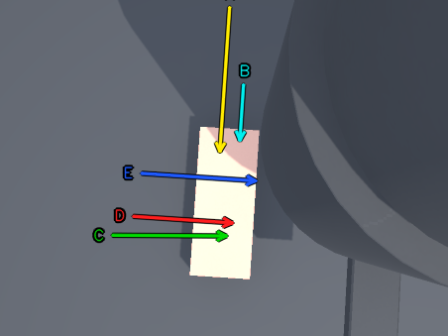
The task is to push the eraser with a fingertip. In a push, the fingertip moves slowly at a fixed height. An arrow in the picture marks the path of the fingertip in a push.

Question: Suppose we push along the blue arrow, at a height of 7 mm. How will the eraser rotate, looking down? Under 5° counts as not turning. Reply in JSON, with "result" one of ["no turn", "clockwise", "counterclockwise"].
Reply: {"result": "clockwise"}
